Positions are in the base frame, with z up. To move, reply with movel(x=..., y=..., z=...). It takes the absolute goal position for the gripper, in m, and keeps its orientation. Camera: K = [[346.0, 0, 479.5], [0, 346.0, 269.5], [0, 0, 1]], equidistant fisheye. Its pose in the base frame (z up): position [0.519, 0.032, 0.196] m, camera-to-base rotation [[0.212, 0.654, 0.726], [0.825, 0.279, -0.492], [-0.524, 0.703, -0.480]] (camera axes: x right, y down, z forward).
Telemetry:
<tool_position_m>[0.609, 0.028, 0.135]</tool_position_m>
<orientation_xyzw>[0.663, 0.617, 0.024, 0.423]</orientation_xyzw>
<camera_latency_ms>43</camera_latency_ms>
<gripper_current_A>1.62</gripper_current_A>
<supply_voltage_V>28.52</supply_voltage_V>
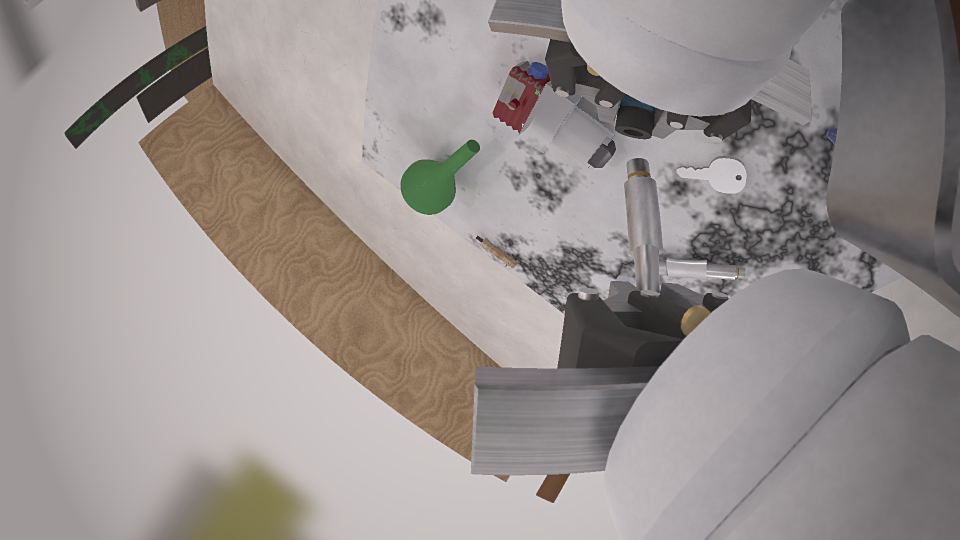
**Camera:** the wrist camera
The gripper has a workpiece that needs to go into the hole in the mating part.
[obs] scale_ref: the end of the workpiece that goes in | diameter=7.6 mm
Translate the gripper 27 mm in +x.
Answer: movel(x=0.636, y=0.028, z=0.135)
